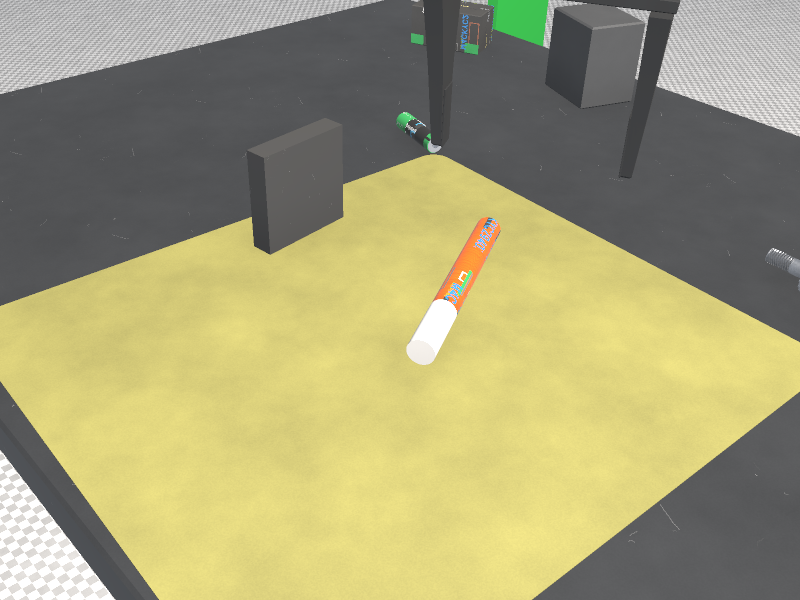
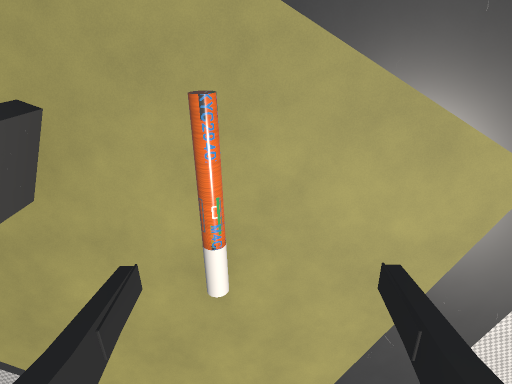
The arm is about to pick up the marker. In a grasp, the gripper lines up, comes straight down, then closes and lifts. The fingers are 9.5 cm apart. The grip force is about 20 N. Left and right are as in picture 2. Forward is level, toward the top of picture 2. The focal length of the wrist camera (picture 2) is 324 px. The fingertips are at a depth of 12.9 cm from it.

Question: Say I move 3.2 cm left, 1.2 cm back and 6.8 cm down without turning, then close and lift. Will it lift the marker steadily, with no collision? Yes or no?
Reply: No
